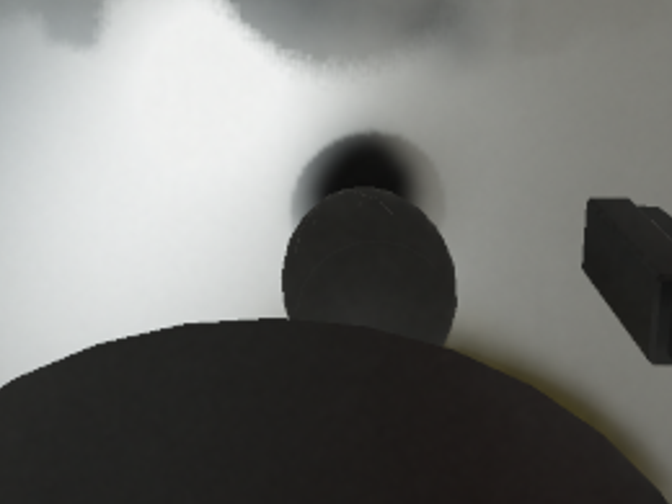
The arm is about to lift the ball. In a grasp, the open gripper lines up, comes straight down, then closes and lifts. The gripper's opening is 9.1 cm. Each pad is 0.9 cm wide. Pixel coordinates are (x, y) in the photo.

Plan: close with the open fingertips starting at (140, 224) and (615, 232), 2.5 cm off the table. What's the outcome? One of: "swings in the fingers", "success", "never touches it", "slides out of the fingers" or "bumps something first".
slides out of the fingers
